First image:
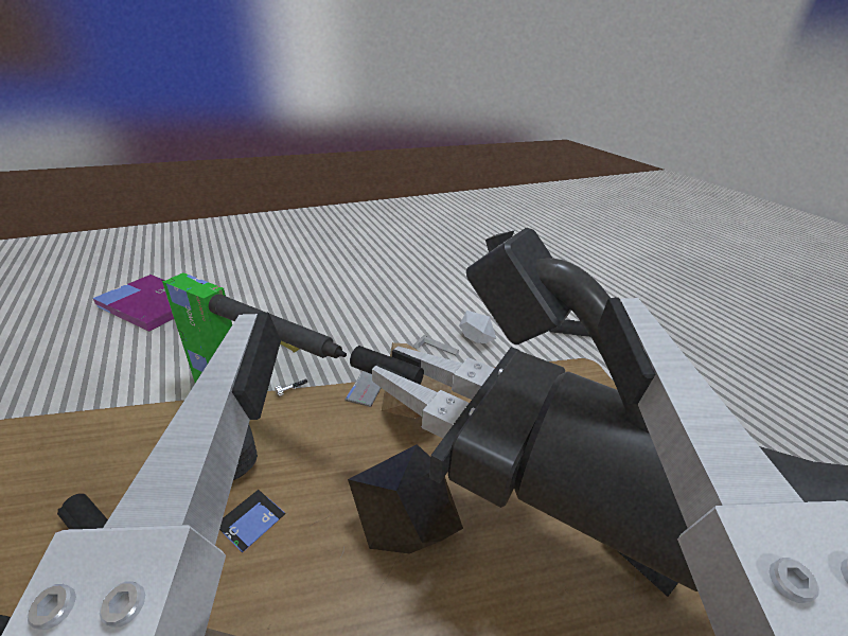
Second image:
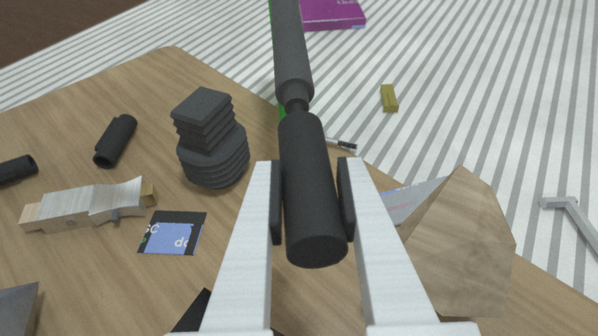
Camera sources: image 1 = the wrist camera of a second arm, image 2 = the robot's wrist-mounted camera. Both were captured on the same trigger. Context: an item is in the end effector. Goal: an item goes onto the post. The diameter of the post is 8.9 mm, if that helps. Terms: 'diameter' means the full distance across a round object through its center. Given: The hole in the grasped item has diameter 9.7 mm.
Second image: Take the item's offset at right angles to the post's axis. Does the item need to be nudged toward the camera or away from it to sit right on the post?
Away from it
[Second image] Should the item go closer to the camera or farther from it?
Farther
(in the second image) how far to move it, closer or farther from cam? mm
farther, 2.4 mm
